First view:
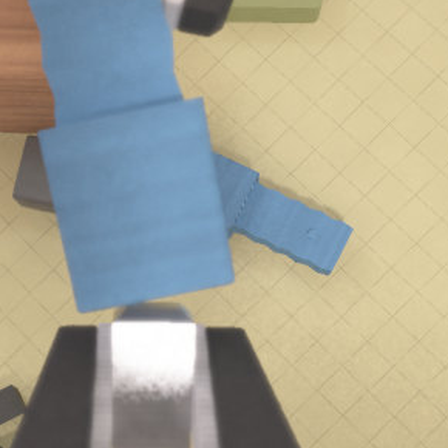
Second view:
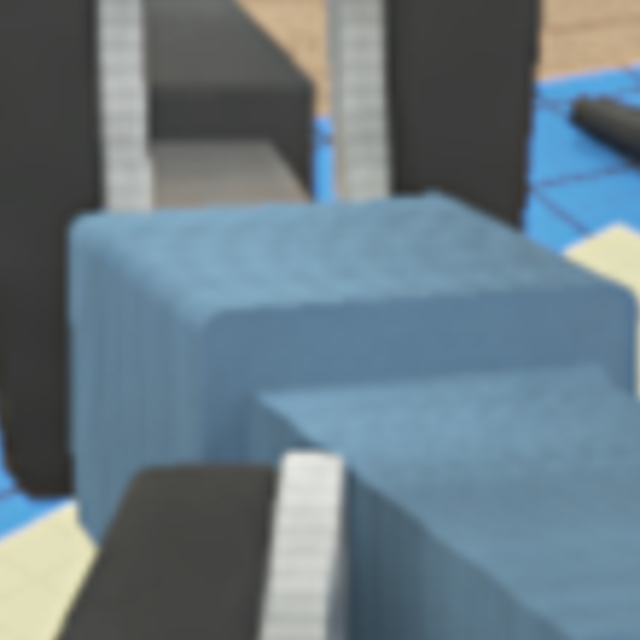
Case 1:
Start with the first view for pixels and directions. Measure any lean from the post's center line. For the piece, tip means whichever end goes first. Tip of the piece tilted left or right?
Right
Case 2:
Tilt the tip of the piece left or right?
Left
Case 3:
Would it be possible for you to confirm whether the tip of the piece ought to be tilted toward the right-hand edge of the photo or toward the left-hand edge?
It ought to be tilted toward the left-hand edge.
